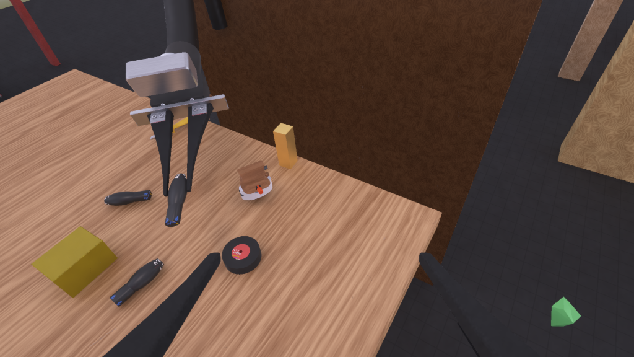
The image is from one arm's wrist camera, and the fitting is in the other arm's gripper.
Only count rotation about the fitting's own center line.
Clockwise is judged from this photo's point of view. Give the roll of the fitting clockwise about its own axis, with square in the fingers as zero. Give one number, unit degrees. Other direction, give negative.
-24

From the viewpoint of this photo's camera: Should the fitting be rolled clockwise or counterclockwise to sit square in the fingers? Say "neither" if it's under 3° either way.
clockwise

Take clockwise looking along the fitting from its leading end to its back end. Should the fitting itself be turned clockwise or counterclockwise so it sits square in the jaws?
clockwise

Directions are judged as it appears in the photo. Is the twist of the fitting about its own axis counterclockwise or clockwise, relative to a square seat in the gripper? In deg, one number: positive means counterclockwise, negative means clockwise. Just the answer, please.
24
